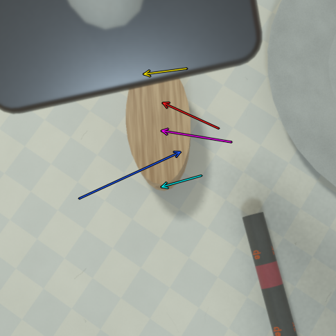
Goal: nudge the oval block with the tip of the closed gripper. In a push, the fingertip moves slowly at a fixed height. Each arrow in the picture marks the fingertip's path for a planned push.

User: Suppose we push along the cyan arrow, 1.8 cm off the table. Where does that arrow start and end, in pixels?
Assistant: From [201, 175] to [161, 186]

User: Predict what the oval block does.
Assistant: It slides, and turns clockwise by about 25° (seen from above).
